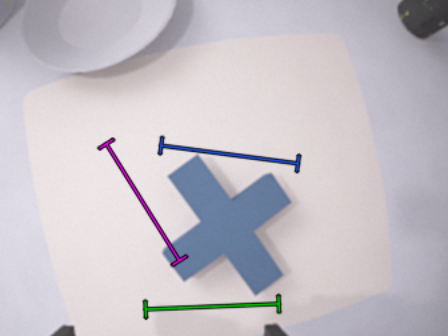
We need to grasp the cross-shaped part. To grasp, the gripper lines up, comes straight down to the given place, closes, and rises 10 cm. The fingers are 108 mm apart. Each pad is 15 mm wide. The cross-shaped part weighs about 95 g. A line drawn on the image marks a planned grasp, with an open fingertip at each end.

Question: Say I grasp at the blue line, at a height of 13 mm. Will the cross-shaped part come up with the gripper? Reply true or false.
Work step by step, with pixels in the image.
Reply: Open fingertips: [161, 145] and [297, 163]
Way in: clear.
The fingers overlap it by 6 mm from their tips.
They only catch its edge, so the first finger pushes it aside.
Answer: false
